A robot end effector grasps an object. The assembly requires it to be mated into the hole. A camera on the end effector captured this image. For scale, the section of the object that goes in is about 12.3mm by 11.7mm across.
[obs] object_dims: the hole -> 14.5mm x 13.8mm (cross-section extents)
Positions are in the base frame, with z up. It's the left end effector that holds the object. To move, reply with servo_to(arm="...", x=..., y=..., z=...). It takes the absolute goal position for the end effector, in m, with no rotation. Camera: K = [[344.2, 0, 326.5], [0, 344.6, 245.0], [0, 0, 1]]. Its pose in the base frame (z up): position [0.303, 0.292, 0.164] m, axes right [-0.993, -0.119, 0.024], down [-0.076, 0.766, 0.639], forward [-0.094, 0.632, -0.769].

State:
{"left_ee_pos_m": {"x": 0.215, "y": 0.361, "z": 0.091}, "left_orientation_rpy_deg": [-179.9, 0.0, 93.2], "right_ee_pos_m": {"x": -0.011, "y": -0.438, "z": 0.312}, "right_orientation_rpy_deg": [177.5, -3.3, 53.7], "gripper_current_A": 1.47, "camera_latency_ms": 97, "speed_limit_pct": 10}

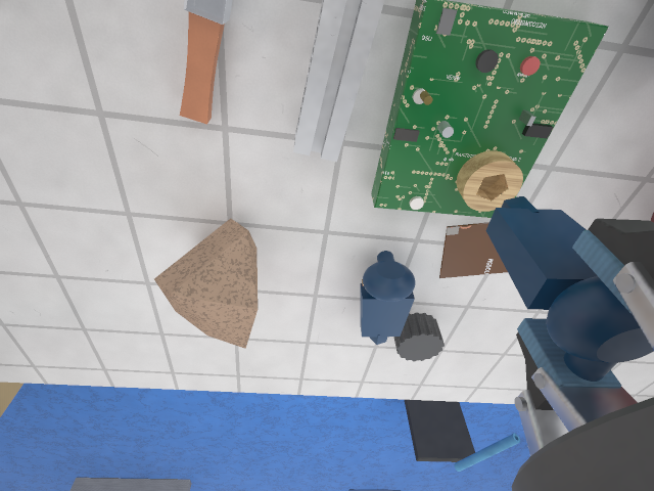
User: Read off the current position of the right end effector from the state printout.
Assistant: {"x": -0.011, "y": -0.438, "z": 0.312}
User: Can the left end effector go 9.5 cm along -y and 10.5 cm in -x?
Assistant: servo_to(arm="left", x=0.110, y=0.266, z=0.091)
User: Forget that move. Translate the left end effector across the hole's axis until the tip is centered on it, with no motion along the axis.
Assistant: servo_to(arm="left", x=0.214, y=0.363, z=0.091)
